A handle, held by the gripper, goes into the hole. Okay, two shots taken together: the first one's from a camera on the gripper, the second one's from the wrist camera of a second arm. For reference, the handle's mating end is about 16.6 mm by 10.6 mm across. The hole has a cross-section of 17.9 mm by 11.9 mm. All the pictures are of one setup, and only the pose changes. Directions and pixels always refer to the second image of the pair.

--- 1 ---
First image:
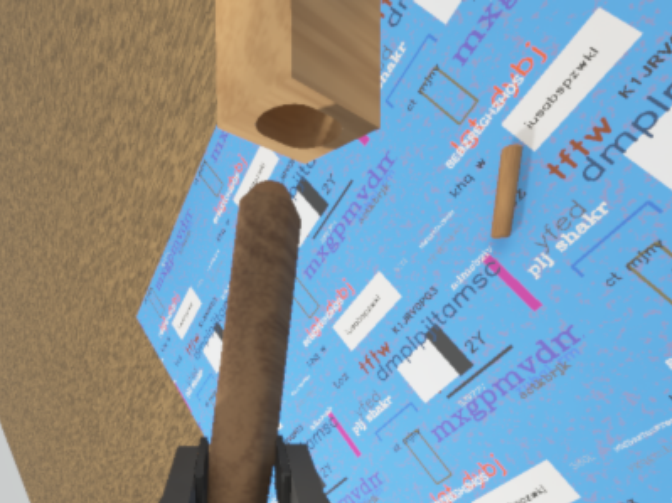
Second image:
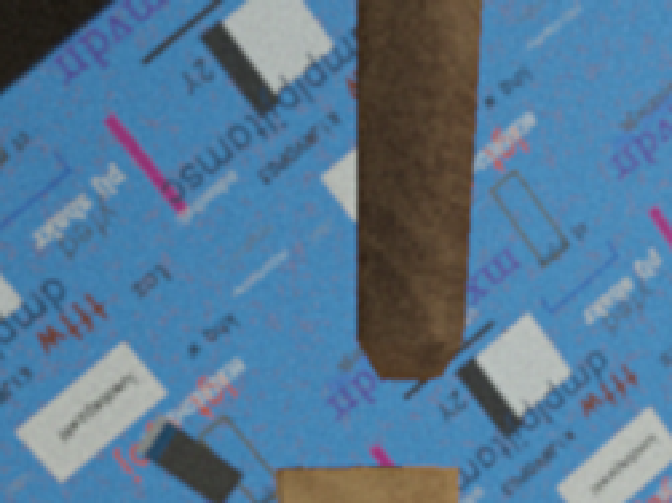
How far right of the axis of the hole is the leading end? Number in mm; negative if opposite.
6.5
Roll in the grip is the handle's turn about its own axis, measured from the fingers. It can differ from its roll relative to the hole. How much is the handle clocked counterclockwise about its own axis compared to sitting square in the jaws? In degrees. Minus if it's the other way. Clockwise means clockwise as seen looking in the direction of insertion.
20
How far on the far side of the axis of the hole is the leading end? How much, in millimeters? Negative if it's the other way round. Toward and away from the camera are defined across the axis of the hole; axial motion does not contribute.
0.8
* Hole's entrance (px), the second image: [356, 467]
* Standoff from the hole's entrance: 10.0 mm

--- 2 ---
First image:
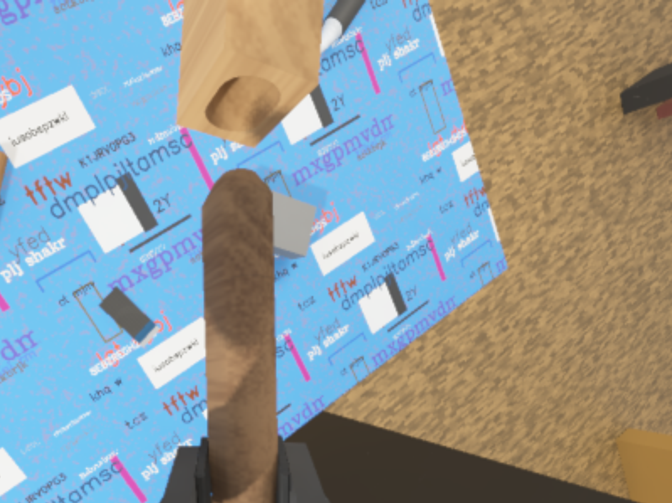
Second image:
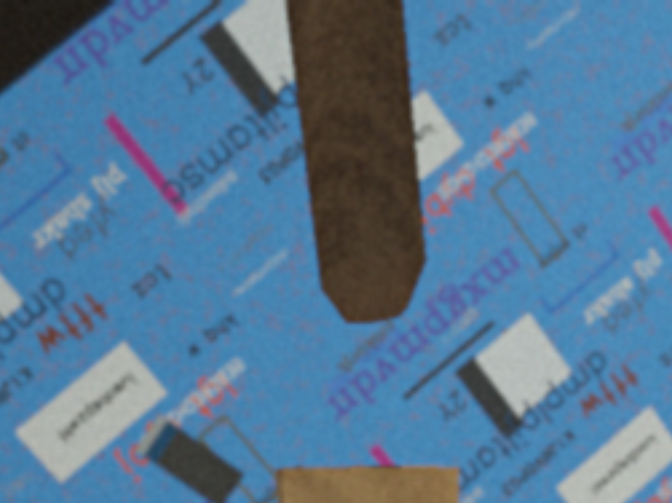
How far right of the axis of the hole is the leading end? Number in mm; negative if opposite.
2.5
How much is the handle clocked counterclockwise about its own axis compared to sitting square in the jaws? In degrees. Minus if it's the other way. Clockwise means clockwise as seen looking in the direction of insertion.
-26
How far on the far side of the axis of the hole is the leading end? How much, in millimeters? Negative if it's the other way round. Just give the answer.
-3.3
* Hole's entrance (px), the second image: [356, 467]
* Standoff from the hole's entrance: 16.1 mm
